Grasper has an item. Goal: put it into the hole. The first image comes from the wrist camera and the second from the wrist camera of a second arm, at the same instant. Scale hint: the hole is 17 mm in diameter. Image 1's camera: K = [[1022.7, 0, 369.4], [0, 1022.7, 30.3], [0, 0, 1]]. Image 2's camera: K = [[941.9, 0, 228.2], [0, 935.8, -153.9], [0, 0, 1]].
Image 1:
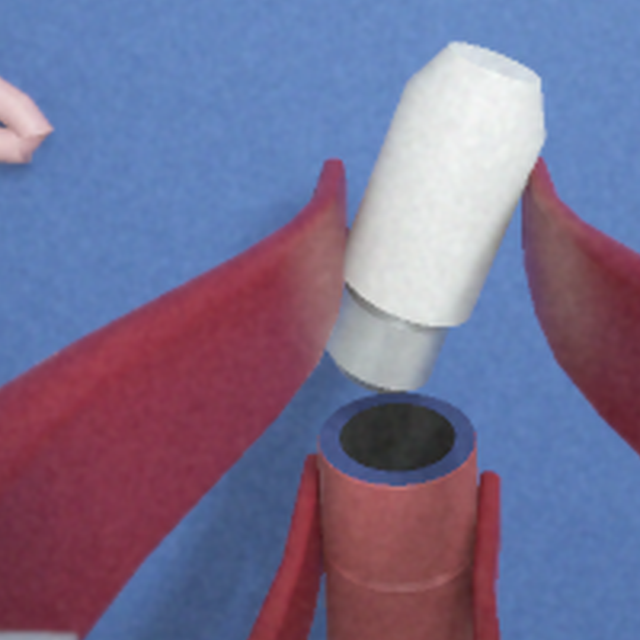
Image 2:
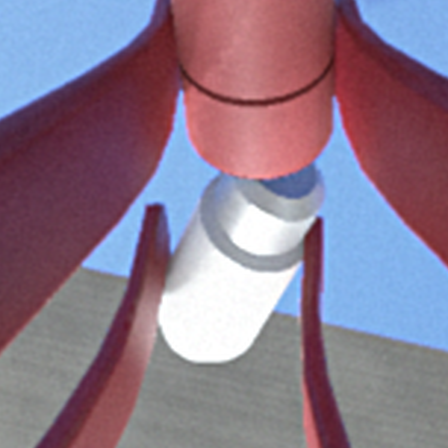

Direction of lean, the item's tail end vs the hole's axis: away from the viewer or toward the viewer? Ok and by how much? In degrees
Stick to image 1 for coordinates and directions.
toward, 1°
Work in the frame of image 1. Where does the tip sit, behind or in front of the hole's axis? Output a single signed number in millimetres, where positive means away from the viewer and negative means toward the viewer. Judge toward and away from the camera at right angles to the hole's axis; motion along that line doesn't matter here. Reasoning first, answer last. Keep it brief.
Image 1: tip at (371, 368), hole at (397, 435)
Image 2: tip at (284, 168), hole at (260, 120)
Let g be the gap along the axis, d the offset away from image 1's camera, and s the offset to the right in image 1
s ≈ -3.5 mm
In image 1 it looks 9.0 mm out along the axis: 0.83 g + 0.55 d + 0.01 s = 9.0
In image 2 it looks 7.7 mm out along the axis: 0.68 g - 0.72 d - 0.15 s = 7.7
Solving: g = 10.8 mm, d = 0.2 mm
=> 0.2
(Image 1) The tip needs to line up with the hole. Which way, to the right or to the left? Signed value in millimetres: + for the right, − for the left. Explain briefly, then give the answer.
Tip at (371, 368), hole at (397, 435)
Gap along the axis ≈ 10.7 mm
Pushed straight in, it lands at (373, 435)
Its miss has a component of 23.8 px to the left
Scale that way ≈ 6.86 px/mm
Offset = 23.8 / 6.86 = 3.5 mm
=> 3.5
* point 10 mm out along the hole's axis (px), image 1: (395, 373)
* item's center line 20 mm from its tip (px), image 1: (420, 247)
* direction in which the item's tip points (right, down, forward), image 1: [-0.34, 0.92, 0.21]
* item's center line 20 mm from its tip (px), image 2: (244, 238)
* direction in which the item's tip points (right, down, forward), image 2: [0.31, -0.79, -0.53]
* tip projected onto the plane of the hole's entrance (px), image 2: (282, 121)
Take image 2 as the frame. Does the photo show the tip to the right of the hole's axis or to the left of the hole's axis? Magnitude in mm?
right, 3.4 mm
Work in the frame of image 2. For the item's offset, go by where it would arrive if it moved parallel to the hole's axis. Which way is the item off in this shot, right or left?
It's off to the right.
